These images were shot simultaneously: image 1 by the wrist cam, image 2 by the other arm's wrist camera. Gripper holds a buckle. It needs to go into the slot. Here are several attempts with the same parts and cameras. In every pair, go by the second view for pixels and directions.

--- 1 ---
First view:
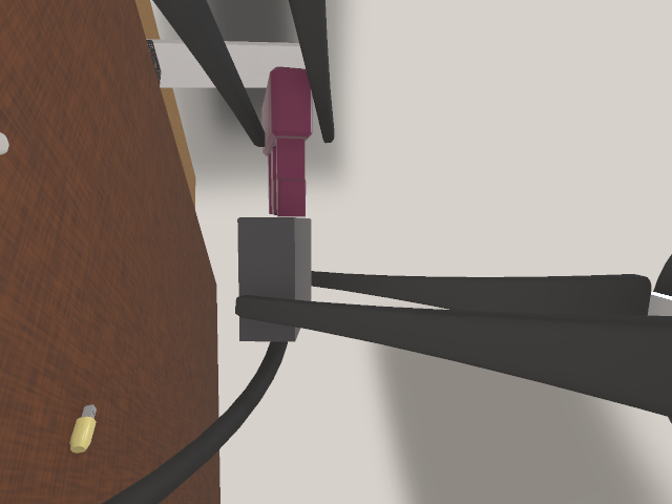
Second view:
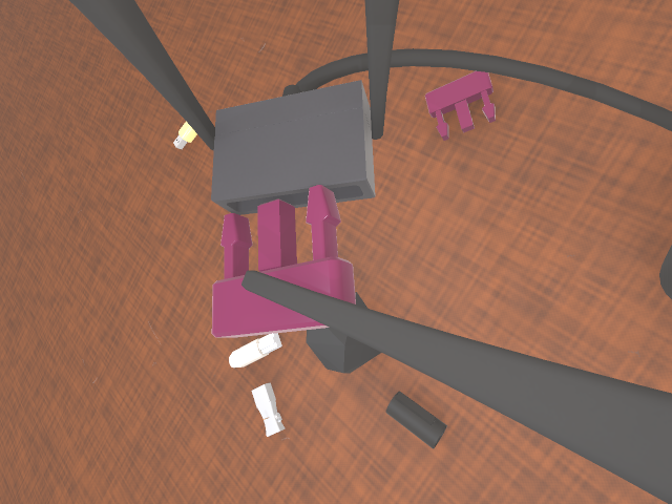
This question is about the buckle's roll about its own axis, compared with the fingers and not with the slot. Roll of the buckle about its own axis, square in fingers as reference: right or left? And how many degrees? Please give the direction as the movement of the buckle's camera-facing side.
left, 20°

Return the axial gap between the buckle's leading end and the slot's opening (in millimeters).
0.8 mm

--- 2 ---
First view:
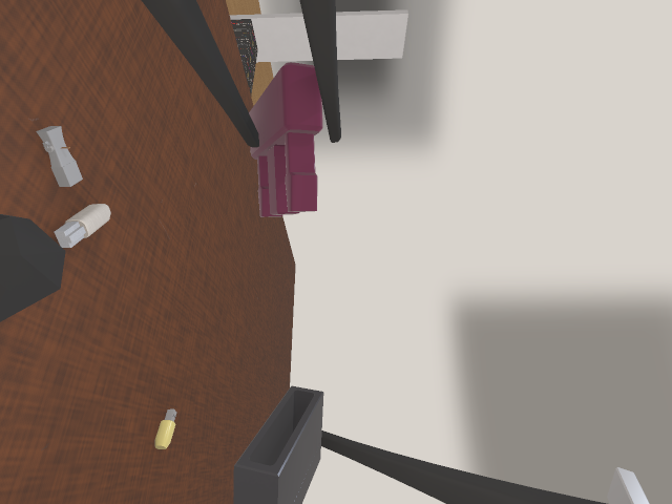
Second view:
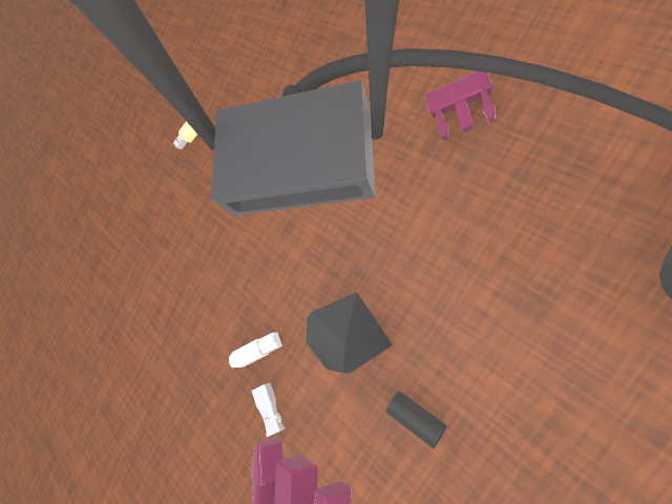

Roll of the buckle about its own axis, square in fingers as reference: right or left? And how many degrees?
left, 30°

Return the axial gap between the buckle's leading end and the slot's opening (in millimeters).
65.4 mm

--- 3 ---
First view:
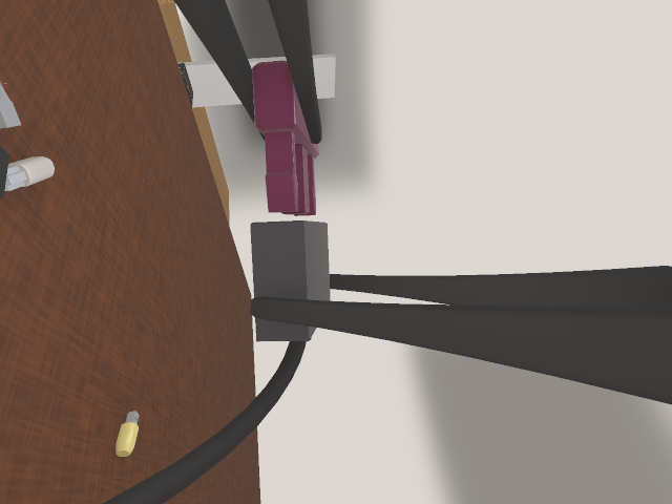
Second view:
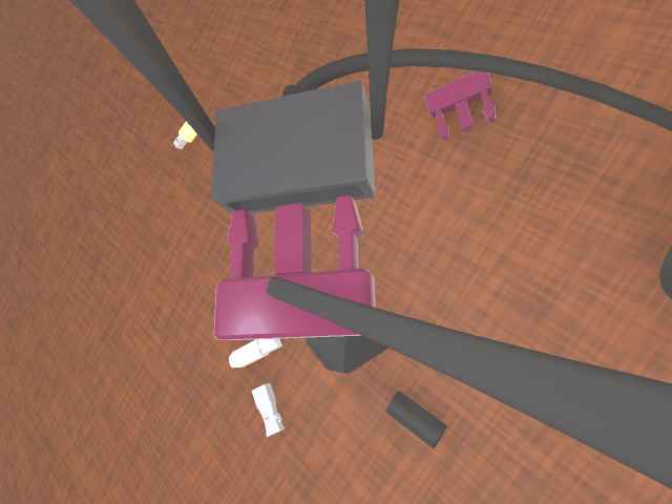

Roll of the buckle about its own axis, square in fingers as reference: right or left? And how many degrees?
0°

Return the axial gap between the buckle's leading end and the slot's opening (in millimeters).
2.4 mm

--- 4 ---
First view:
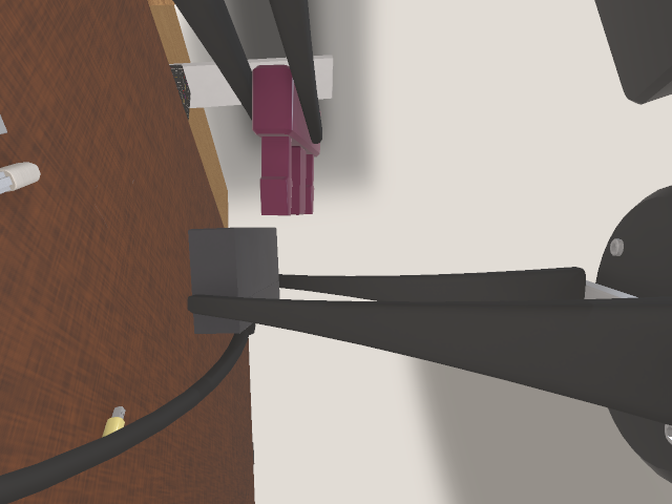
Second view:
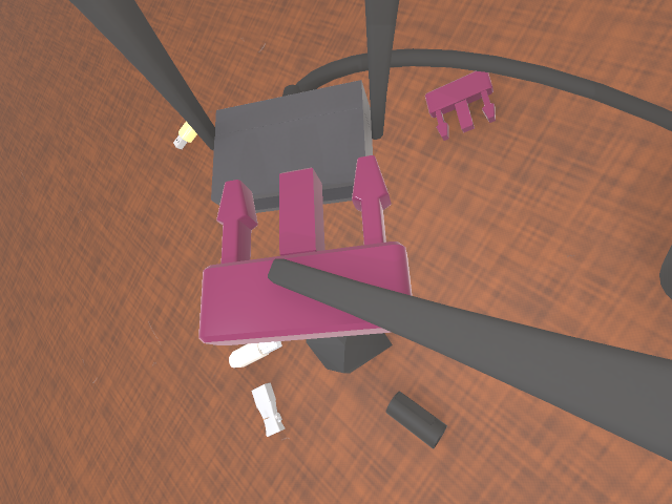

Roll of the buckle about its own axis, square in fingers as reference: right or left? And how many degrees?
right, 2°

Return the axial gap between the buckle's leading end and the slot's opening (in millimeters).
3.2 mm
